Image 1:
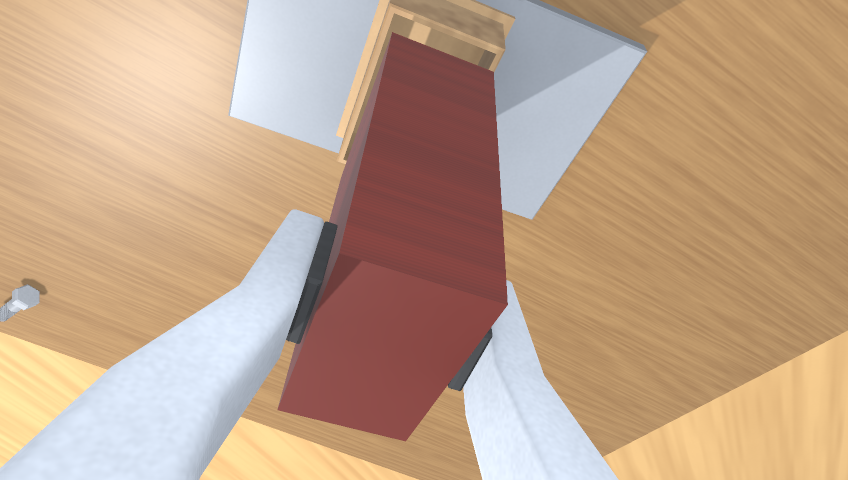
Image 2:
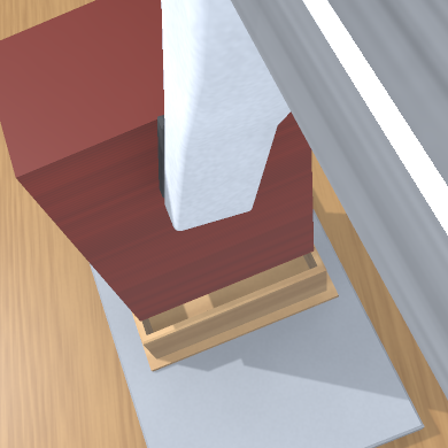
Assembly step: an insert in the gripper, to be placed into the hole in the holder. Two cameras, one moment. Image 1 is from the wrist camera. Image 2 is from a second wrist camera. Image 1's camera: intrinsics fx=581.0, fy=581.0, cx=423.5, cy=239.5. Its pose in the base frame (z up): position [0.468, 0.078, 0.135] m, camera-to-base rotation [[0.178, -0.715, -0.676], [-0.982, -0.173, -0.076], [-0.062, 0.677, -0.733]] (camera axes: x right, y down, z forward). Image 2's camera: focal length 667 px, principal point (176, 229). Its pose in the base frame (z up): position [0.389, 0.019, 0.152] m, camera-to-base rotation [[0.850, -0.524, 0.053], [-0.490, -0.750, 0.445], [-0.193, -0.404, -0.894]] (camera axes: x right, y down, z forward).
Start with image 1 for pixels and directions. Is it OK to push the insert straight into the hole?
Yes. It's lined up and straight, so push it straight in.
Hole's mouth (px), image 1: (413, 111)
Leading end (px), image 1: (411, 128)
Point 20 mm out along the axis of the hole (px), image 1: (406, 162)
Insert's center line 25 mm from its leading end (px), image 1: (401, 201)
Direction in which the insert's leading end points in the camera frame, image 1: [0.06, -0.68, 0.73]
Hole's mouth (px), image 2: (212, 255)
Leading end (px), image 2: (208, 241)
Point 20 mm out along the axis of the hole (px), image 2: (197, 215)
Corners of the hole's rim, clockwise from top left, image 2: (115, 244), (275, 179), (317, 266), (146, 335)
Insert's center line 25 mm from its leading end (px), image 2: (186, 185)
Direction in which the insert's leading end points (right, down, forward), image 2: [0.19, 0.40, 0.90]
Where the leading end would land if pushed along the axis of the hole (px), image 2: (213, 254)
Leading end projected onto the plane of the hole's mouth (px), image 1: (414, 110)
